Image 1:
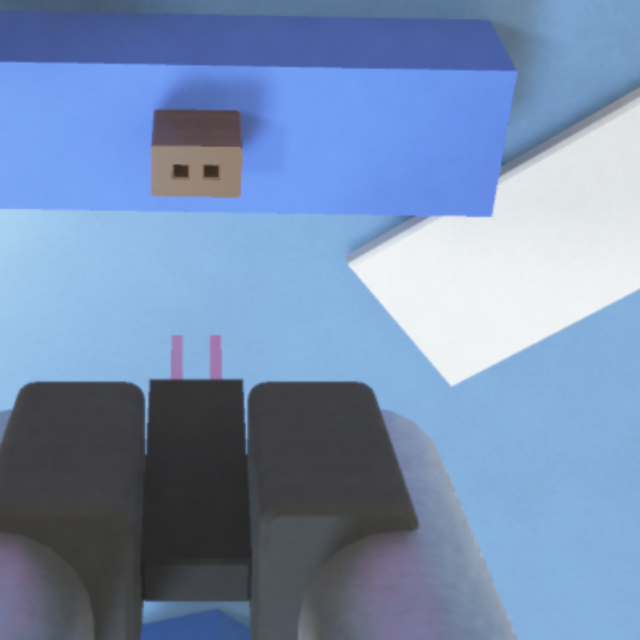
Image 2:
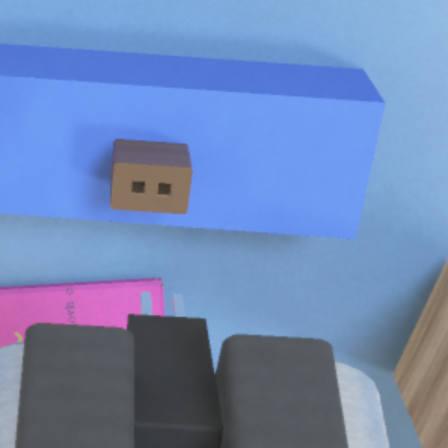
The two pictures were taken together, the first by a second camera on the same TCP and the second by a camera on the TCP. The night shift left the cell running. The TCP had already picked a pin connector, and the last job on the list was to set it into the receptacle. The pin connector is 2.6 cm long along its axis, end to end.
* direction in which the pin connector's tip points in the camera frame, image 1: [0.00, -0.47, 0.89]
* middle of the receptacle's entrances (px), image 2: (151, 188)
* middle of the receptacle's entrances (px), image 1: (196, 172)
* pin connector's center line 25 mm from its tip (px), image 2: (174, 440)
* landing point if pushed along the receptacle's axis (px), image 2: (151, 188)
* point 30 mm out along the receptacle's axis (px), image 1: (196, 353)
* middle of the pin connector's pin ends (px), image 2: (161, 297)
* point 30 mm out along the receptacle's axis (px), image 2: (162, 306)
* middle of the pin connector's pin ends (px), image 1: (196, 339)

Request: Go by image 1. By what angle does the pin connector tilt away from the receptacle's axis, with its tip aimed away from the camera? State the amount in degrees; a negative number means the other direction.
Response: 0
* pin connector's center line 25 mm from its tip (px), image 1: (196, 572)
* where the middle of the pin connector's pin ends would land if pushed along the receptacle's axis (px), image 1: (196, 172)
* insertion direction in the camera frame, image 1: [0.00, -0.47, 0.89]

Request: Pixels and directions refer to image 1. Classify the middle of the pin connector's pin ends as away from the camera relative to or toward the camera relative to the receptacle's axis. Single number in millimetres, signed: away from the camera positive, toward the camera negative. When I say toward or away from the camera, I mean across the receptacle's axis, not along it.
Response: 0.0

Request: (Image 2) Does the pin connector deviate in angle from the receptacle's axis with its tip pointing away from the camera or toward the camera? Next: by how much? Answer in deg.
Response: 0°
